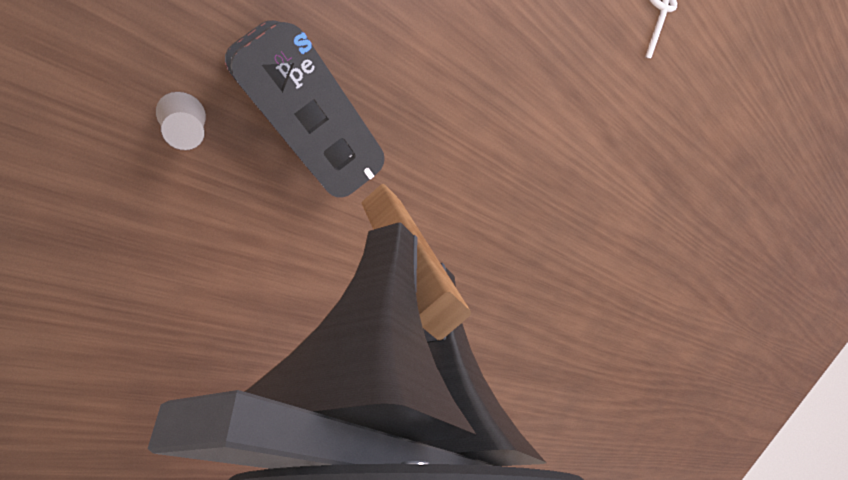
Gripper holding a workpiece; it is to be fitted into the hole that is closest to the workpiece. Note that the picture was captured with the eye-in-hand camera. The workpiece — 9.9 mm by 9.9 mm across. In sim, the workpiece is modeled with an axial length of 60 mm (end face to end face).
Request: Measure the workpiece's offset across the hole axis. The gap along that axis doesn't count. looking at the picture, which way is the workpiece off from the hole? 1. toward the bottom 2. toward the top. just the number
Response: 2
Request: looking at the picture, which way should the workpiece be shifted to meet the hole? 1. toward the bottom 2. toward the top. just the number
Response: 1
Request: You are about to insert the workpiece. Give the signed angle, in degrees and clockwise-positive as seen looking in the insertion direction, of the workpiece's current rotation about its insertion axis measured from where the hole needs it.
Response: -8°
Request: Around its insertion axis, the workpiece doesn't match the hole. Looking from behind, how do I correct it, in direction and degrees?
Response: Clockwise by 8°
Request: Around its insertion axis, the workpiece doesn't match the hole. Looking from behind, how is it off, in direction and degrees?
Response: Counter-clockwise by 8°
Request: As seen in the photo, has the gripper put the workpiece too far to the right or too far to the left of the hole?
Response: It has put it too far to the left.
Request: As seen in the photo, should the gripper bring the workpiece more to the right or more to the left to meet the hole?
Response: It should bring it more to the right.
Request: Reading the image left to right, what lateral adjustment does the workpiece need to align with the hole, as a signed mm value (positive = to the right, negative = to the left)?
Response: +4.6 mm
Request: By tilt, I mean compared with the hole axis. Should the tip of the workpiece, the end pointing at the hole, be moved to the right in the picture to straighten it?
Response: No
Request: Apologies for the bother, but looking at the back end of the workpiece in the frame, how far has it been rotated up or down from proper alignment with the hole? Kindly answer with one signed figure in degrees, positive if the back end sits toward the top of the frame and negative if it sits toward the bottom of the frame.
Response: -3°
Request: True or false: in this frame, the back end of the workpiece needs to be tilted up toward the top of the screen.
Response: True
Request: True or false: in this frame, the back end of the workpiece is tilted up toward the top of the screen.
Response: False
